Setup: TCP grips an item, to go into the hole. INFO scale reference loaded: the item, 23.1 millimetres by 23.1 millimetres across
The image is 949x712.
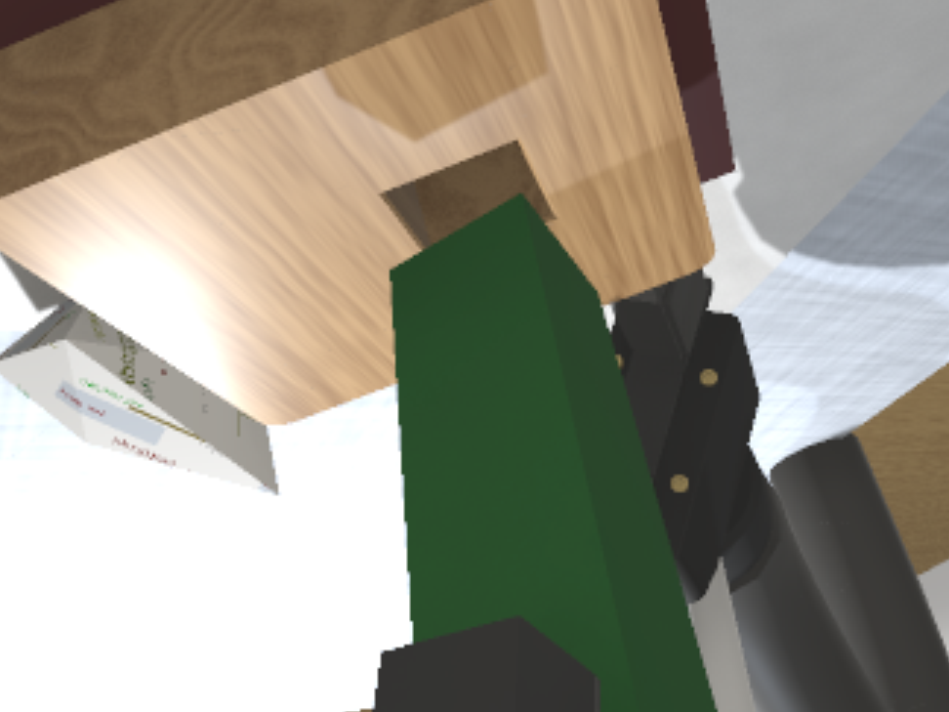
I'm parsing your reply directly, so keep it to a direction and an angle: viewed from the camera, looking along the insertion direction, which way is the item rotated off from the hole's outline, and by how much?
counterclockwise 11°
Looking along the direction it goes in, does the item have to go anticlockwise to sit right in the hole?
No
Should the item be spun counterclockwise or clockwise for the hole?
Clockwise
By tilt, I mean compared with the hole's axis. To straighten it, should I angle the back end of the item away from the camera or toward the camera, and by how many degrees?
Away from the camera, 19 degrees
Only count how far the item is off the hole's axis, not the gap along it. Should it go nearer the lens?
No
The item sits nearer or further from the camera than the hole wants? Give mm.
Nearer, 10.4 mm.
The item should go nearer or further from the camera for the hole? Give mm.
Further, 10.4 mm.
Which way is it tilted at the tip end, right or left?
right
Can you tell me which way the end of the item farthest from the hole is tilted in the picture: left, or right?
Left
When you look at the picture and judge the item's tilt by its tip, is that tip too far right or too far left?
The tip is too far right.
